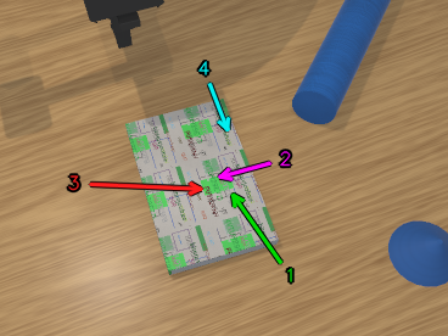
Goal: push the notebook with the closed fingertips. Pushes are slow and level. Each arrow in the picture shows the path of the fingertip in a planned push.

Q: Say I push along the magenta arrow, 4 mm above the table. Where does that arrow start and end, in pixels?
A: From (269, 163) to (220, 176)

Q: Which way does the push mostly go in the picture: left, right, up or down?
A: left

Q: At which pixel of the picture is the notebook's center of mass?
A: (197, 181)

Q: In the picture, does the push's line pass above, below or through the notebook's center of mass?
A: Through it

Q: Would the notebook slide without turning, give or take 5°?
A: Yes
